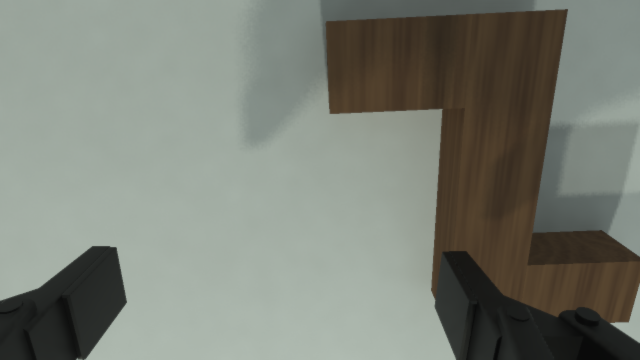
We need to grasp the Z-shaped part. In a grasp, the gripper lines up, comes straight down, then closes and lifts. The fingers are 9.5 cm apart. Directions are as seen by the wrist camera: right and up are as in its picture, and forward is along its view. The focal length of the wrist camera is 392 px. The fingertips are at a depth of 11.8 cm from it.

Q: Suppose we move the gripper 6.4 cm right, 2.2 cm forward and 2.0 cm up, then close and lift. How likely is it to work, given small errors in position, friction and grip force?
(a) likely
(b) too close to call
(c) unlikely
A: a
